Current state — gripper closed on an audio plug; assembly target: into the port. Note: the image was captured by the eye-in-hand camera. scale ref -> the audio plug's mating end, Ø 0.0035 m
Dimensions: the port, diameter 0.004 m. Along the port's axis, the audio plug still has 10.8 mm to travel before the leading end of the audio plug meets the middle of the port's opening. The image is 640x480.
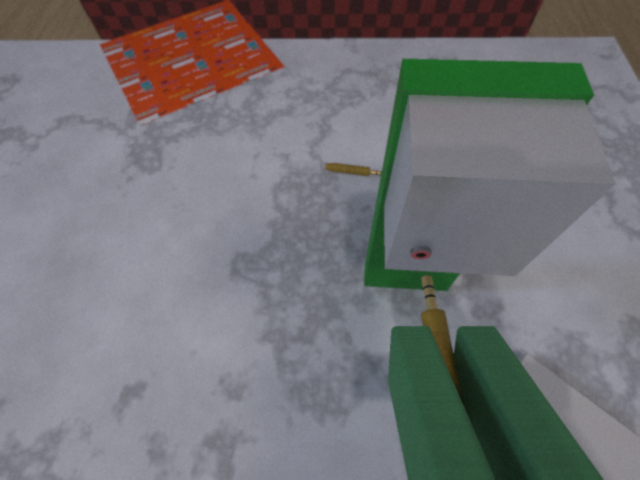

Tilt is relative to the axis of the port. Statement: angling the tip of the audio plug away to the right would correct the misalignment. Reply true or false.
true
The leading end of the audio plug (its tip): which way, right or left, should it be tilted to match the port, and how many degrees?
Right, 5°
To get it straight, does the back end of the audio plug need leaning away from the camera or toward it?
Away from the camera
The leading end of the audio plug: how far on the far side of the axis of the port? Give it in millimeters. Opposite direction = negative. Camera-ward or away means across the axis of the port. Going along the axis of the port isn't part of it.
-4.4
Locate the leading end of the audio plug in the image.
x=426, y=276
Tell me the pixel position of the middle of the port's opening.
x=420, y=255
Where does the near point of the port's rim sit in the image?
x=420, y=252
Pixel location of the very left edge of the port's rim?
x=415, y=255
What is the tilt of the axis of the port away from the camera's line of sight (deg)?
64
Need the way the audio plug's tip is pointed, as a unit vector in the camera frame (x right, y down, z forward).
[0.01, -0.80, 0.59]
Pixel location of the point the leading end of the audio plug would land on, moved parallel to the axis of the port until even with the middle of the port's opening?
x=424, y=249
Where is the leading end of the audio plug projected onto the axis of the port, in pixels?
x=422, y=281
